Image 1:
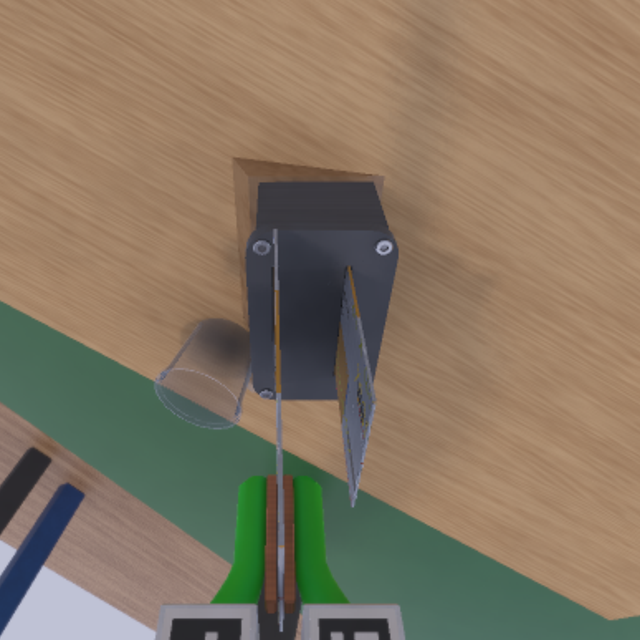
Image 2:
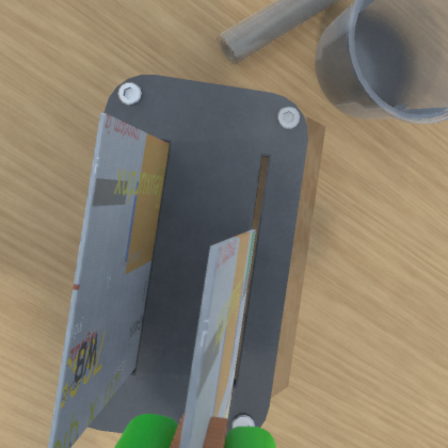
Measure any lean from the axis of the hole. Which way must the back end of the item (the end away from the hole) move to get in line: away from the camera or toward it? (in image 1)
Toward it
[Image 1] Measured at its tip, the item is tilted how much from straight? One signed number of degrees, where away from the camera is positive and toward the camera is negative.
-2°
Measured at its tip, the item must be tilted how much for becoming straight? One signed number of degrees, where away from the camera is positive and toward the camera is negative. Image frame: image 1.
+2°
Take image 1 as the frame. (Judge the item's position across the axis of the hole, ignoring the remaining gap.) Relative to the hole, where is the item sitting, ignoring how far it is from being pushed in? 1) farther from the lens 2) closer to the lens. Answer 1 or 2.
2
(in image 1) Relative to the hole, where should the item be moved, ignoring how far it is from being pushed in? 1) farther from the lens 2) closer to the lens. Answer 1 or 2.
1
